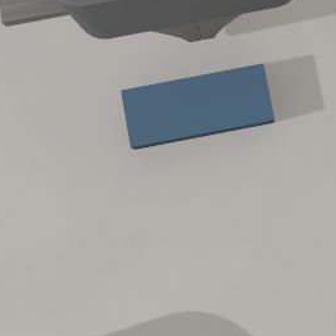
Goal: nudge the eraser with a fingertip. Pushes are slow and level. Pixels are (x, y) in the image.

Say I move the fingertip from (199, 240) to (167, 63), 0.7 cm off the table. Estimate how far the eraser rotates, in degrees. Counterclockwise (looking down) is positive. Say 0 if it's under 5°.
-55
